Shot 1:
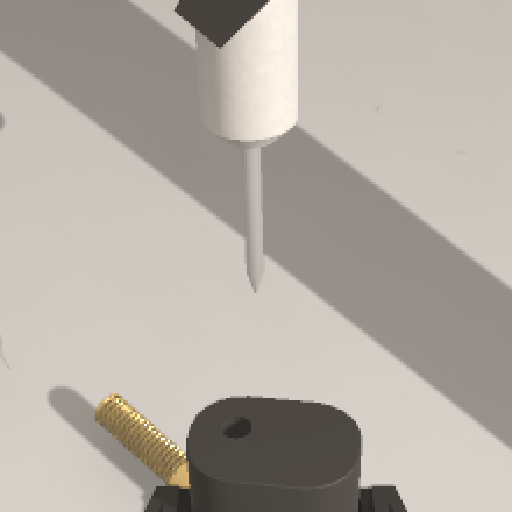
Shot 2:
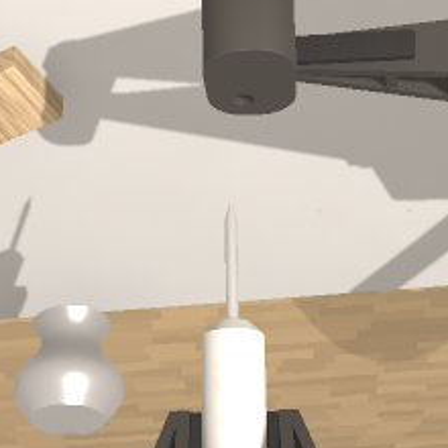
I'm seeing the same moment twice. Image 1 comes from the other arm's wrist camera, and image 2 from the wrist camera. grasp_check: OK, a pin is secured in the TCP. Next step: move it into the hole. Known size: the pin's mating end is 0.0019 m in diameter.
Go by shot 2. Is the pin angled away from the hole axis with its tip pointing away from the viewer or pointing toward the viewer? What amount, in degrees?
0°
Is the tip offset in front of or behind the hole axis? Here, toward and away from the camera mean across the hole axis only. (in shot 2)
in front
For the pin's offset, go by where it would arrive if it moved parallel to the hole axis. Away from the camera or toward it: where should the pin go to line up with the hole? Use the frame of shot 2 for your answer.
Away from it
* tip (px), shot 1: (256, 292)
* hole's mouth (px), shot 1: (236, 427)
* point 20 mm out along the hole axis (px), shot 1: (228, 298)
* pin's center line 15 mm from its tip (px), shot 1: (251, 176)
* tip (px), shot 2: (230, 202)
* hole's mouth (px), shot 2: (242, 100)
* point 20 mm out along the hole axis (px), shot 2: (245, 211)
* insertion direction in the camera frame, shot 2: [-0.01, -0.96, 0.29]
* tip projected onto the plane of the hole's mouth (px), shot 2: (229, 92)
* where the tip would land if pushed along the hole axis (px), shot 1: (260, 417)
